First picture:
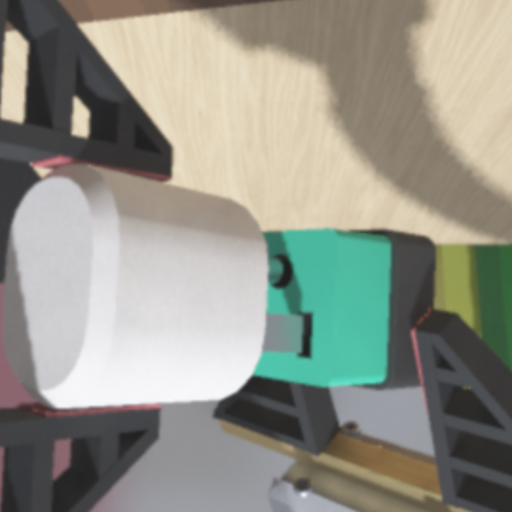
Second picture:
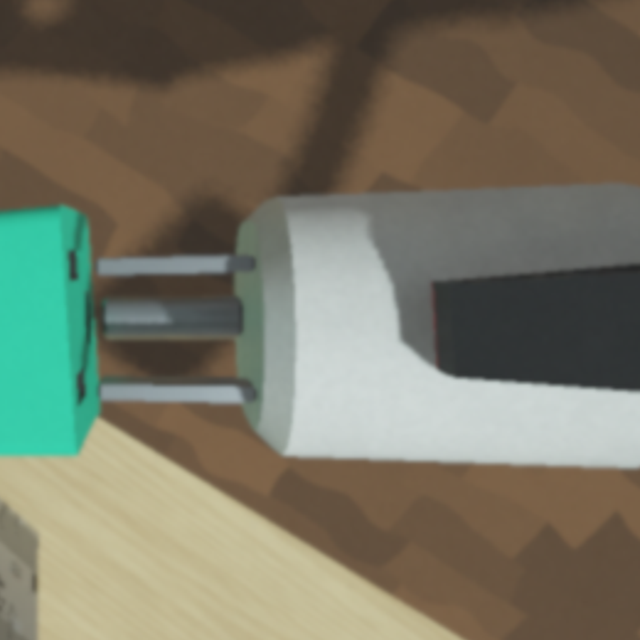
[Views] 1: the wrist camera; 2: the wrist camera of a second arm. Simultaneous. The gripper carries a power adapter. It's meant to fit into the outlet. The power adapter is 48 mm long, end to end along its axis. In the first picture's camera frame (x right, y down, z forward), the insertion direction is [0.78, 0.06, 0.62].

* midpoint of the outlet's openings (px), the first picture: [278, 303]
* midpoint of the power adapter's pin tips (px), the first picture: [271, 303]
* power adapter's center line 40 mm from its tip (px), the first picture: [94, 287]
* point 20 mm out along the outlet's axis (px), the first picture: [197, 300]
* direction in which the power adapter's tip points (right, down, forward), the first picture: [0.75, 0.09, 0.66]
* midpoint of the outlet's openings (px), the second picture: [82, 321]
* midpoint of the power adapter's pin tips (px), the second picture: [100, 322]
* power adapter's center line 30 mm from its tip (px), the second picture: [405, 321]
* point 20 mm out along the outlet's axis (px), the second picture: [278, 311]
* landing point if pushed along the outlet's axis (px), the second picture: [82, 323]
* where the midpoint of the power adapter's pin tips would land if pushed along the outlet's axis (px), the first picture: [278, 303]

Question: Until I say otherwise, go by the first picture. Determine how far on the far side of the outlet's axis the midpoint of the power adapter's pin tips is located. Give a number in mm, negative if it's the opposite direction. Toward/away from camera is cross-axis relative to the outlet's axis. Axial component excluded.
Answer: -0.2

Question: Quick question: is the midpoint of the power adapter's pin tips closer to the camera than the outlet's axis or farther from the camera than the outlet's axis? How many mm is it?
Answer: closer, 0.2 mm

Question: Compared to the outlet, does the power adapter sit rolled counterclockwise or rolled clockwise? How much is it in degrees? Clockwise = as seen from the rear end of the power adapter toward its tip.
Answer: counterclockwise, 1 degree

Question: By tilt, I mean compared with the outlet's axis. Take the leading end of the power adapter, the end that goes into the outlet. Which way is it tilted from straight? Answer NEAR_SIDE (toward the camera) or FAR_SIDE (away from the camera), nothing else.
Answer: FAR_SIDE

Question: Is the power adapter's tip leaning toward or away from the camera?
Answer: It's leaning away from the camera.

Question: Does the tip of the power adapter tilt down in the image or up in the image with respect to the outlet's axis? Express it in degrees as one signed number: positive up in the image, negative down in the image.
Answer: -2
